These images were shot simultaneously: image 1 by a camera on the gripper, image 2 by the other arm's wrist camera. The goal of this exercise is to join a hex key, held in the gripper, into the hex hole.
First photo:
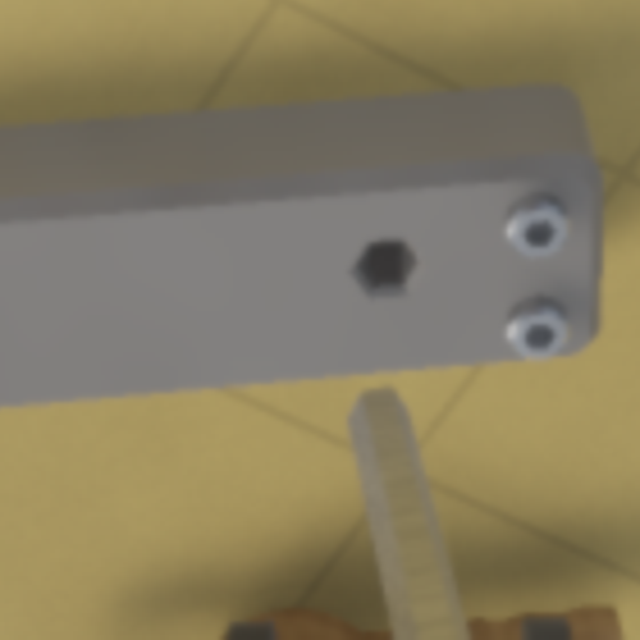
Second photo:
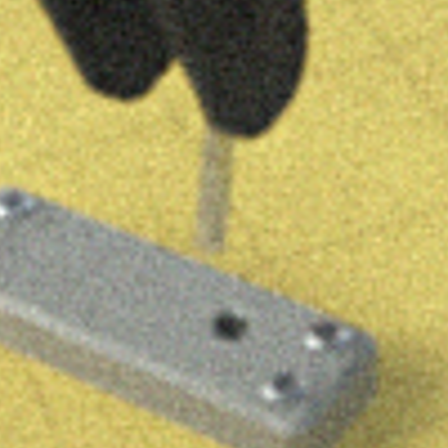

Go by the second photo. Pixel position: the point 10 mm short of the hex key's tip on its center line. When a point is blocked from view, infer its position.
(216,176)
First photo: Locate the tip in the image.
(376,411)
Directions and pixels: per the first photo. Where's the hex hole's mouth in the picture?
(388,268)
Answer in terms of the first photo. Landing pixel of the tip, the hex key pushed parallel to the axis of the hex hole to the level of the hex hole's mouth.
(362,268)
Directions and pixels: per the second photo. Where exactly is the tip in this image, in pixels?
(209,244)
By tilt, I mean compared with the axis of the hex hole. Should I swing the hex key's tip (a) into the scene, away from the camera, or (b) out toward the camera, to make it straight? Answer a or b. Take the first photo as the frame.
b
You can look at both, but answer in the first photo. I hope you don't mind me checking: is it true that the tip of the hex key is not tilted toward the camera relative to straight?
Yes
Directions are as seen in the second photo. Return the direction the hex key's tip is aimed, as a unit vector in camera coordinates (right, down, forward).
[-0.14, 0.74, 0.66]
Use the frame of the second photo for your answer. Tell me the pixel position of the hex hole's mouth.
(232,324)
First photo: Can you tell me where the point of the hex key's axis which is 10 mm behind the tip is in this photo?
(405,527)
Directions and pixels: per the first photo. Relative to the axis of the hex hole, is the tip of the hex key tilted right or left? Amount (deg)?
6° left
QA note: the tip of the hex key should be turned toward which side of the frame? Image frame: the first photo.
Right
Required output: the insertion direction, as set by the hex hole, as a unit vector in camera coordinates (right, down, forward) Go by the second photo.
[0.02, 0.68, 0.73]
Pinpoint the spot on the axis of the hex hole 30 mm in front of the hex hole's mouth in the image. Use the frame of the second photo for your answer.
(208,134)
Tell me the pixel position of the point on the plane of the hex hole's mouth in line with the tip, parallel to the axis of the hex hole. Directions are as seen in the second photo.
(219,317)
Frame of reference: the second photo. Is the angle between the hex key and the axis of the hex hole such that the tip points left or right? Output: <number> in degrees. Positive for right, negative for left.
-10
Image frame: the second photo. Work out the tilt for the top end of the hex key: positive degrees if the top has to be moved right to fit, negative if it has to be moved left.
-10°
